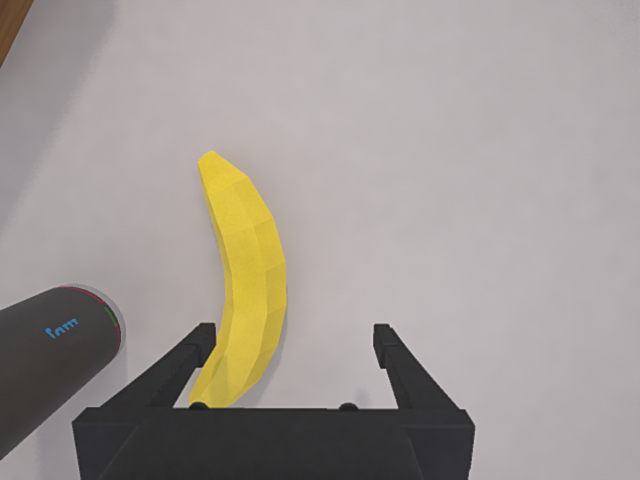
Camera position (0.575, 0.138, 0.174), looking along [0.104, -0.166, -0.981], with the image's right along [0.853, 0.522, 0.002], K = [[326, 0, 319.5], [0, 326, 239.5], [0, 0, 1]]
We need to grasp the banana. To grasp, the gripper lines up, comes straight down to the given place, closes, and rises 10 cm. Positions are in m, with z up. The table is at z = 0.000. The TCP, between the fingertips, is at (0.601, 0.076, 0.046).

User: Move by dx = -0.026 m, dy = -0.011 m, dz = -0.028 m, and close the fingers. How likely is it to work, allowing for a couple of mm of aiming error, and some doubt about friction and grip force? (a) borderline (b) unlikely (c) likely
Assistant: a
